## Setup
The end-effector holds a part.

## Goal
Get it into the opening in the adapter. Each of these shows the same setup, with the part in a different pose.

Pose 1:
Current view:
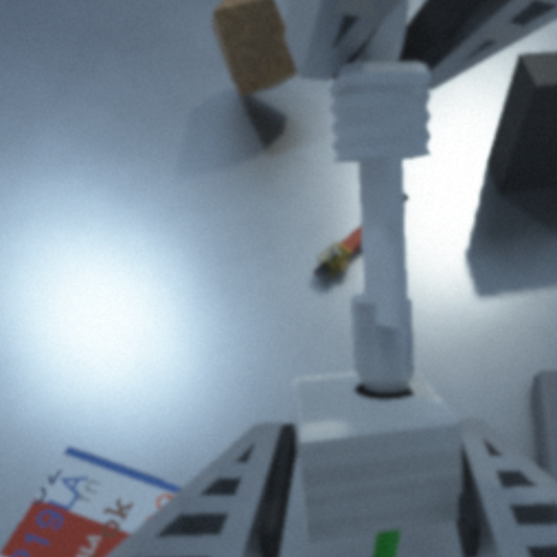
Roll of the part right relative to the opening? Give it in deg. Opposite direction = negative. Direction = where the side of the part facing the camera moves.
0

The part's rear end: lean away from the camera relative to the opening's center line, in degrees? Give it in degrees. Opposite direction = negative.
0
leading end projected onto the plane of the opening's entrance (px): [389, 387]
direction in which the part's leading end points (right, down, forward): [0.04, 0.97, 0.22]

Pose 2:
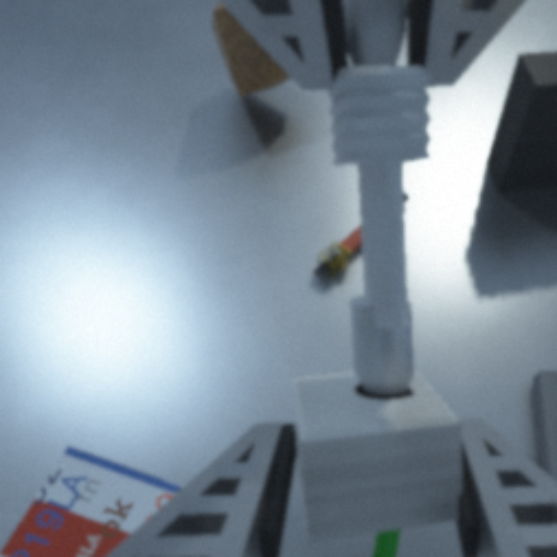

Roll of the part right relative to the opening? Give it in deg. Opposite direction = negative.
0

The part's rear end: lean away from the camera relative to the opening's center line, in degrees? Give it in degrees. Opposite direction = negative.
0
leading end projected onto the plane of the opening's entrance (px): [388, 387]
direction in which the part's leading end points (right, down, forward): [0.04, 0.98, 0.22]

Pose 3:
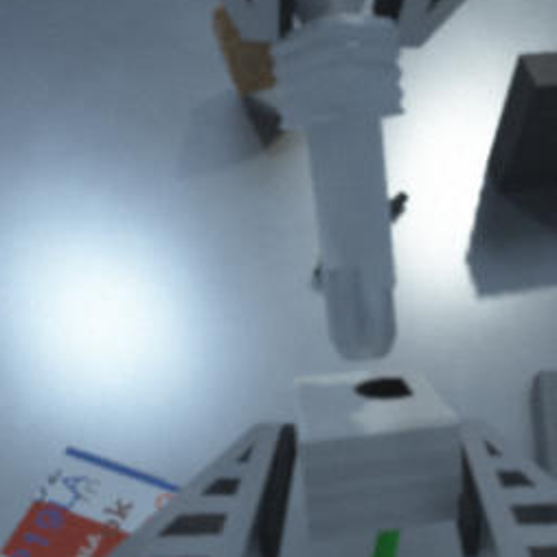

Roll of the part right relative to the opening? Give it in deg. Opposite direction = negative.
27

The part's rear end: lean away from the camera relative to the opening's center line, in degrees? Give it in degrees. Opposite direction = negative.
0
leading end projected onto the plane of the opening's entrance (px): [367, 390]
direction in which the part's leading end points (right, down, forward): [0.09, 0.97, 0.23]

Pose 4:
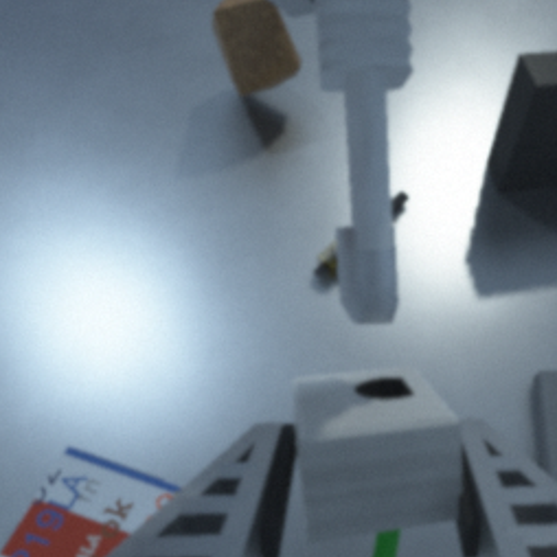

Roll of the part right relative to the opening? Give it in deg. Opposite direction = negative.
-6

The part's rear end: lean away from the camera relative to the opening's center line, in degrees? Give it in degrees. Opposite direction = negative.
1
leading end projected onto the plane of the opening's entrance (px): [379, 390]
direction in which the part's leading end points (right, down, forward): [0.04, 0.98, 0.20]

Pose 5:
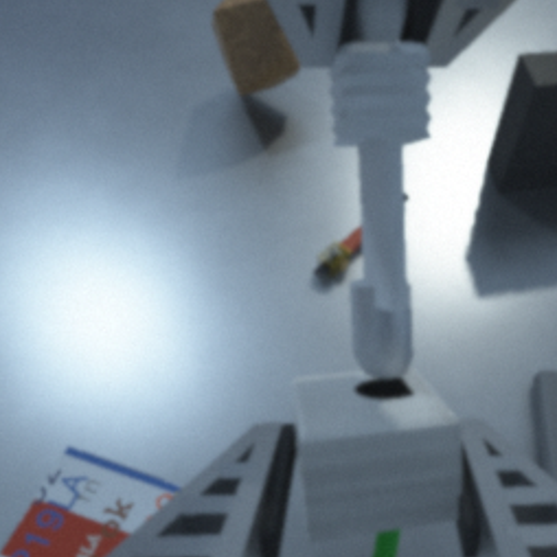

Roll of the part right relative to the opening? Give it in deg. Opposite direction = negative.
0

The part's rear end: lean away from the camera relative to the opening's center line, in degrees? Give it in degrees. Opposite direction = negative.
0
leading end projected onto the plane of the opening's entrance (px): [388, 387]
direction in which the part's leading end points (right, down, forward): [0.03, 0.98, 0.22]

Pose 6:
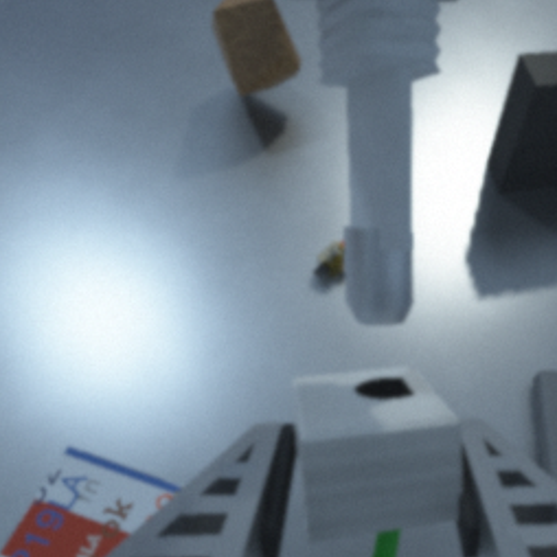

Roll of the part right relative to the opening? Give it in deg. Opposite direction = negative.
16

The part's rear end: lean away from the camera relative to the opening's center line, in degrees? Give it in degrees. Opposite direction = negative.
0
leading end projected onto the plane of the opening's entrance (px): [385, 391]
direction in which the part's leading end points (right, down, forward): [0.01, 0.98, 0.21]

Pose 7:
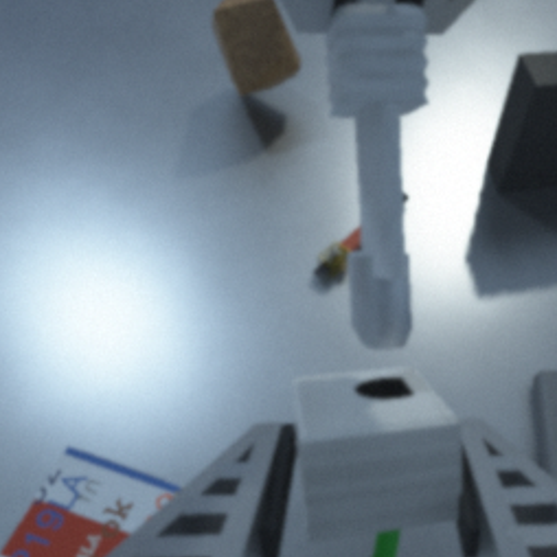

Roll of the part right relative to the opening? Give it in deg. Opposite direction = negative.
0

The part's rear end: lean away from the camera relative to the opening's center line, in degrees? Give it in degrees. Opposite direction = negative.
0
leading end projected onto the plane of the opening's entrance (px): [388, 387]
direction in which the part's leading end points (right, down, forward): [0.04, 0.98, 0.22]

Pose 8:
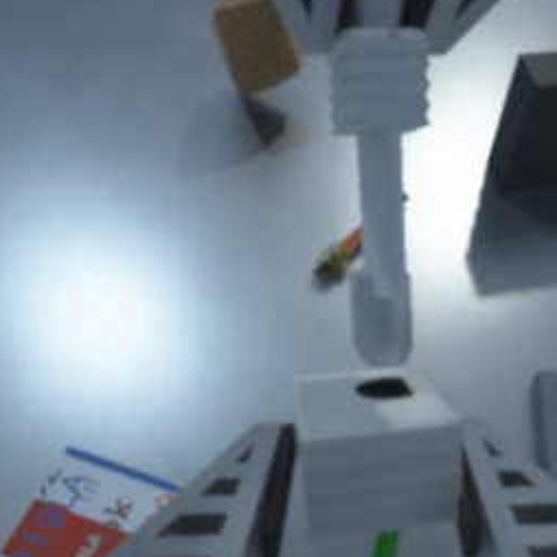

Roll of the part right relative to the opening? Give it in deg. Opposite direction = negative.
0

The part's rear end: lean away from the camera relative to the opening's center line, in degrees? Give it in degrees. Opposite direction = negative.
0
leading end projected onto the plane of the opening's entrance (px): [388, 387]
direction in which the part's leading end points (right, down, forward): [0.04, 0.98, 0.22]
